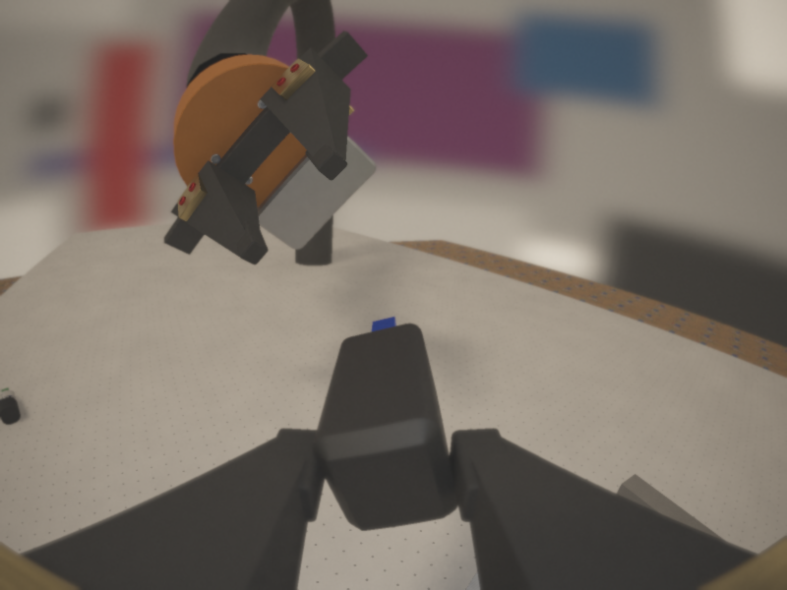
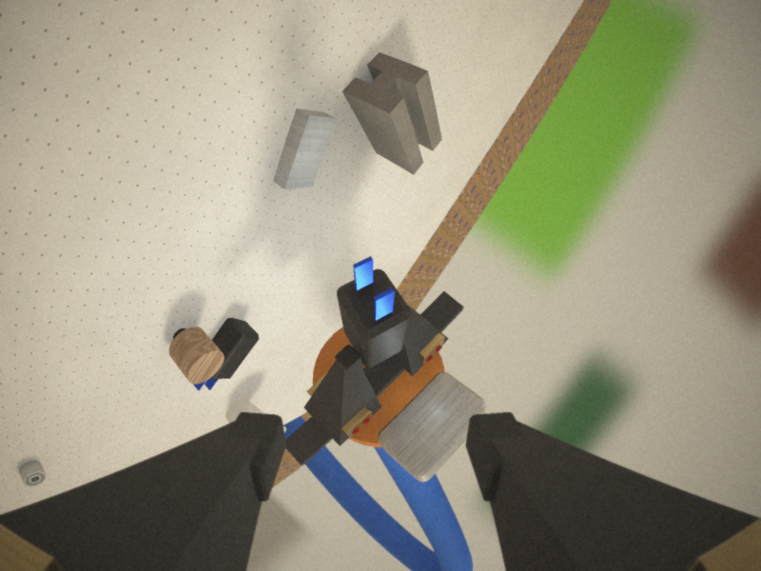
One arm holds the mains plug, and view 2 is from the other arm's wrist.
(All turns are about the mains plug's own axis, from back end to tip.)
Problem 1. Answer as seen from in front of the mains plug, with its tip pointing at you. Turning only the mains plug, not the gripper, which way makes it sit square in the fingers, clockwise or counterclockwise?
counterclockwise

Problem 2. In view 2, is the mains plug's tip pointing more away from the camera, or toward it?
toward
